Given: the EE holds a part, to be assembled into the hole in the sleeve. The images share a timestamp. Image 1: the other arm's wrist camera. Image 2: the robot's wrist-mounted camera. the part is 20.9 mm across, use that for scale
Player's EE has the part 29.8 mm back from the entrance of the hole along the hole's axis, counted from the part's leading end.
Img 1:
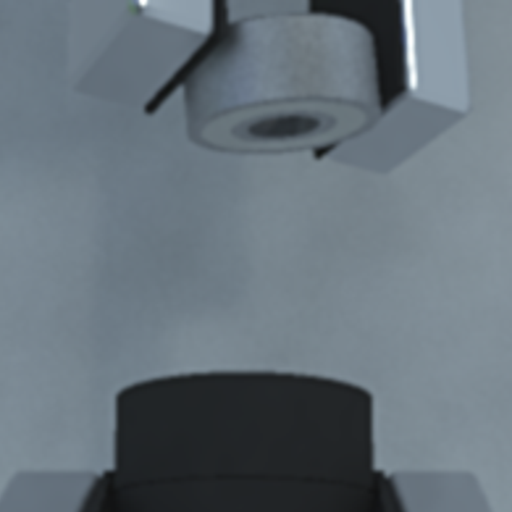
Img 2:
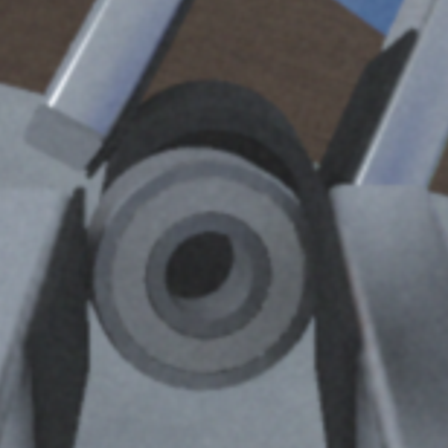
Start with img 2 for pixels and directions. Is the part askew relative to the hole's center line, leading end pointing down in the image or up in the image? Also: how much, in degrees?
down, 4°
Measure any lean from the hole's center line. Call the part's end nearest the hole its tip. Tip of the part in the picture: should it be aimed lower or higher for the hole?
higher
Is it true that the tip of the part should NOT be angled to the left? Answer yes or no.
yes
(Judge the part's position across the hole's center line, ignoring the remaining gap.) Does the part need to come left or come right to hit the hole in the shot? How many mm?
Right, 3 mm
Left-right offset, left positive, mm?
3 mm
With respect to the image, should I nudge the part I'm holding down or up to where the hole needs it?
down
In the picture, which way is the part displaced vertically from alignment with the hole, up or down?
Up
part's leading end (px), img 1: (284, 127)
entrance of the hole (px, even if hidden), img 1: (244, 400)
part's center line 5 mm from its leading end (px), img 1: (279, 82)
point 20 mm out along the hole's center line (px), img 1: (245, 217)
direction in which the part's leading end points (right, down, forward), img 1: [0.09, 0.99, -0.14]
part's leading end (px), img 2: (192, 257)
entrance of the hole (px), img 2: (213, 220)
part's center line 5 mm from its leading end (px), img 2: (201, 267)
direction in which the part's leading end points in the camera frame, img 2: [-0.18, -0.03, 0.98]
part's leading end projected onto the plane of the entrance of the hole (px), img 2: (187, 192)
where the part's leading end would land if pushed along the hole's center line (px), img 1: (285, 397)
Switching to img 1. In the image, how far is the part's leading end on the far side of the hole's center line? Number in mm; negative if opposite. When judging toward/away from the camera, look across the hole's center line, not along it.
-1
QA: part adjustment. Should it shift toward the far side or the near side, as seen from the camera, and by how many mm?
Far side, 1 mm
